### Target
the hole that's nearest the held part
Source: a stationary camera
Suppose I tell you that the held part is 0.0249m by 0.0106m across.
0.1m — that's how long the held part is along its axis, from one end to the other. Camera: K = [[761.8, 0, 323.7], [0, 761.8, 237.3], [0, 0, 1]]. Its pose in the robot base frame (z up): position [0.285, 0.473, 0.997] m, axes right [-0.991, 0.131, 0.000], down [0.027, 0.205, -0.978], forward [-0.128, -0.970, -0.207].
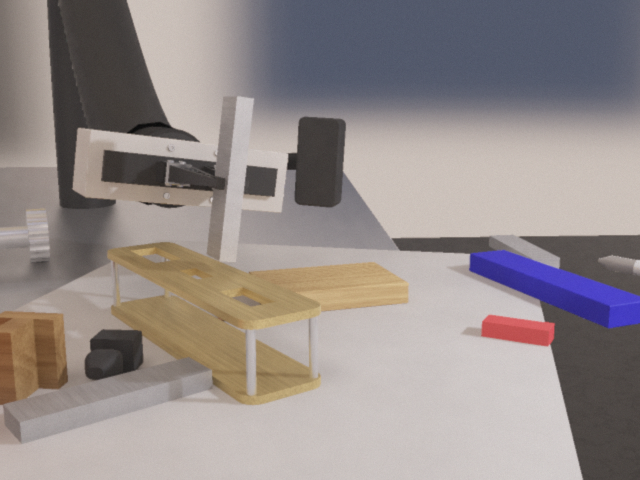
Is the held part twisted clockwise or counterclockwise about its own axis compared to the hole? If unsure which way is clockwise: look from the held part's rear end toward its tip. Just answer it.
Clockwise
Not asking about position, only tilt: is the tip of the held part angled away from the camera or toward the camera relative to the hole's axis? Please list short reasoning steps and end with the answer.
If it were straight, the held part would be seen about 77° from end-on
It's seen about 81° from end-on
Its rear end leans 81 - 77 = 4° away from the camera, so its tip points toward the camera
Final answer: Toward
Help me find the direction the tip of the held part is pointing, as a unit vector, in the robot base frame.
[0.13, 0.08, -0.99]
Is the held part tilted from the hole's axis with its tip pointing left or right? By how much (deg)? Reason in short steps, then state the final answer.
Tip at (220, 258)
50 mm back along its center line: (229, 178)
If it were straight, that would be at (218, 178)
The difference has a component of 11.0 px right
At about 1.64 px/mm, that's 11.0 / 1.64 = 6.7 mm
Its rear end leans asin(6.7 / 50) = 8° that way, so its tip points left
Final answer: Left, 8°
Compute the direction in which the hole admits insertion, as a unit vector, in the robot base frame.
[0.00, 0.00, -1.00]
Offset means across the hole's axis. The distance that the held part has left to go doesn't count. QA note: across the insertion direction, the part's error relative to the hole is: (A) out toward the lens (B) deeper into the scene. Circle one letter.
B
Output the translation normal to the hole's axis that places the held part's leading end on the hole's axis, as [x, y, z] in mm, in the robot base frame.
[15.0, 8.6, 0.0]
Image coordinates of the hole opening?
(196, 273)
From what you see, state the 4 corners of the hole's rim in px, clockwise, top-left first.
(179, 270), (195, 268), (214, 276), (197, 279)
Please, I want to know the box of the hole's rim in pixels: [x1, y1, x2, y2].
[179, 268, 214, 279]
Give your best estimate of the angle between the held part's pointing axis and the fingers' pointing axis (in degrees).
90°
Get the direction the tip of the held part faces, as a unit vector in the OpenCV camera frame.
[-0.12, 0.99, 0.11]
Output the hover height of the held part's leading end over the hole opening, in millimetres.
7.2 mm
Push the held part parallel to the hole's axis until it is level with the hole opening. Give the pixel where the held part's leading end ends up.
(221, 269)
